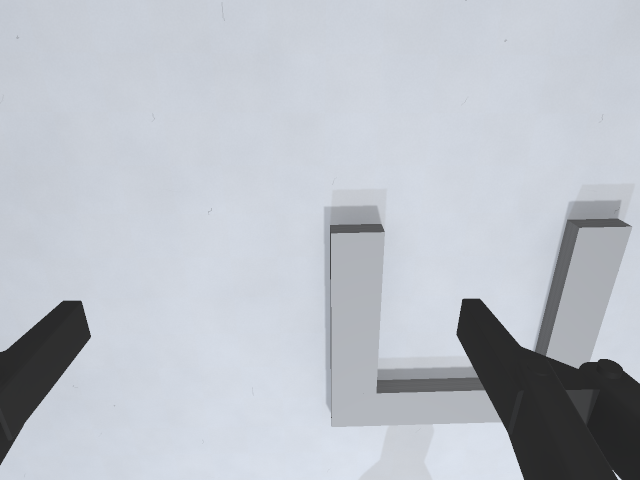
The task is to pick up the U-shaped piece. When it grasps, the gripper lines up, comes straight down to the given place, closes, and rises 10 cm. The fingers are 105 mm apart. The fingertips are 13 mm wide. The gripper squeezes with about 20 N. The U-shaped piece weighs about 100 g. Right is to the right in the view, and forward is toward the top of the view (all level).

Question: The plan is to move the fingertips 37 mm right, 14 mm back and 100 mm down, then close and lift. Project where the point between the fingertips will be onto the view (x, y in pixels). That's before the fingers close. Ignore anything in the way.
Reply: (362, 226)

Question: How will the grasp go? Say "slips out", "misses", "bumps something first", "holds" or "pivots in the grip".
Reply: holds
